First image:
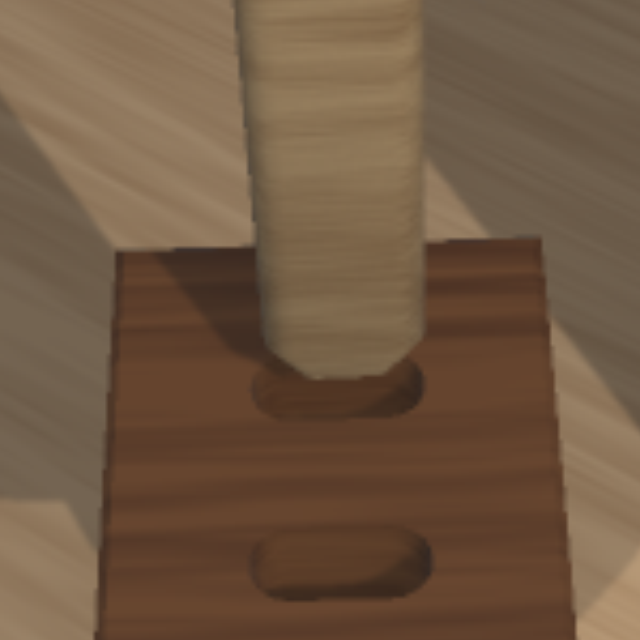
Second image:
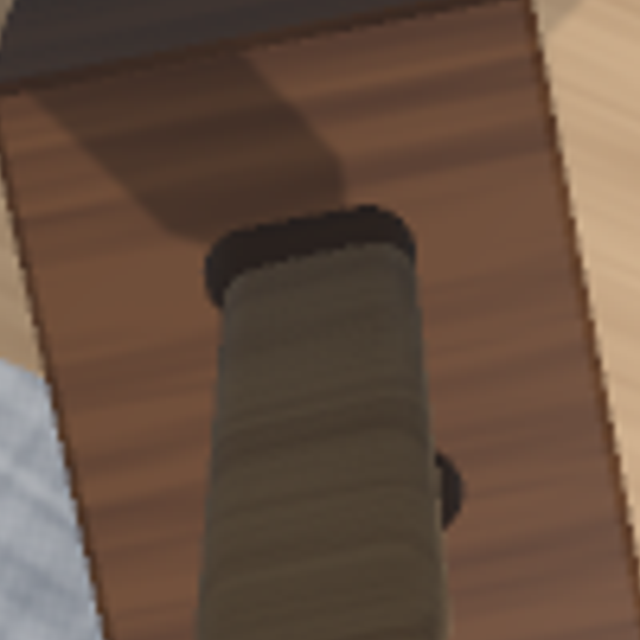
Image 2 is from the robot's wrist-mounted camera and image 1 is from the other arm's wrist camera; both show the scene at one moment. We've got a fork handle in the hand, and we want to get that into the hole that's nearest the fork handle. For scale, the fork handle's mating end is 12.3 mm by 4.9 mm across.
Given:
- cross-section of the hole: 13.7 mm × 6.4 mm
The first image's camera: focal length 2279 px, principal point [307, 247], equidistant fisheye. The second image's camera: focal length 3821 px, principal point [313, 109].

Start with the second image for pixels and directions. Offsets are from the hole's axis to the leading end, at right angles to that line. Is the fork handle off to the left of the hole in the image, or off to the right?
It's off to the right.
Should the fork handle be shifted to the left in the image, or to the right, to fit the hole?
It should be shifted to the left.
